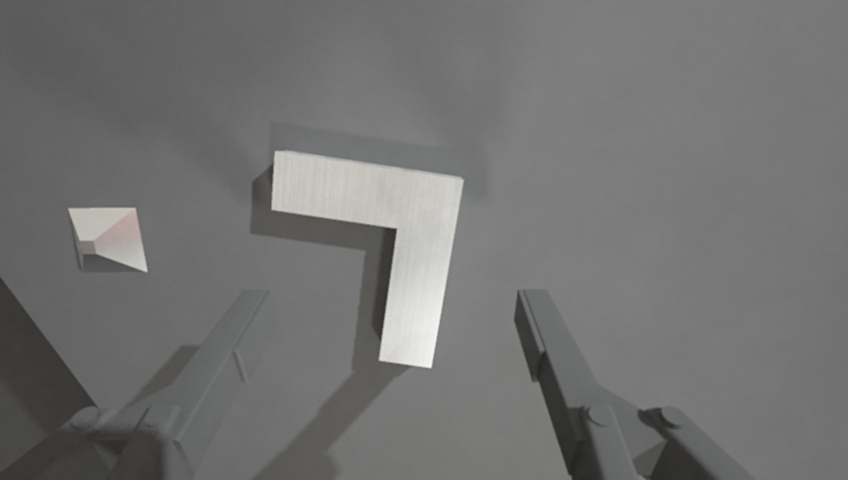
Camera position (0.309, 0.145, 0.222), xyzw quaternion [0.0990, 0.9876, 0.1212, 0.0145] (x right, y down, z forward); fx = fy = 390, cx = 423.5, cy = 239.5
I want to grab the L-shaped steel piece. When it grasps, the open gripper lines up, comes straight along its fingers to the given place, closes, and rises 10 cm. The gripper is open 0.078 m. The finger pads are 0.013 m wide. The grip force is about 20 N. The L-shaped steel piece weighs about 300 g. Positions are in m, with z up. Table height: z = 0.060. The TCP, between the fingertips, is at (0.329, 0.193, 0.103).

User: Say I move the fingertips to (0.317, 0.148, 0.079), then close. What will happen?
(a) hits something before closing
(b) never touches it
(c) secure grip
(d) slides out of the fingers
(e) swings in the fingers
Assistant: b

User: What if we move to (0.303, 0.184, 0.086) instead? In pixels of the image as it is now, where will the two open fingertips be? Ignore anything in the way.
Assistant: (355, 250) and (571, 249)

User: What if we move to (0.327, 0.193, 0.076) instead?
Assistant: (306, 276) and (504, 275)

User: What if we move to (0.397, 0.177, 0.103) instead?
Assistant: (60, 298) and (299, 297)

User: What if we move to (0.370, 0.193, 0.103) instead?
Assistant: (157, 327) and (392, 327)

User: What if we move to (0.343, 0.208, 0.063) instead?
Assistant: (290, 304) and (468, 304)

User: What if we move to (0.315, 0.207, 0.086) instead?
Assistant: (340, 313) and (547, 313)
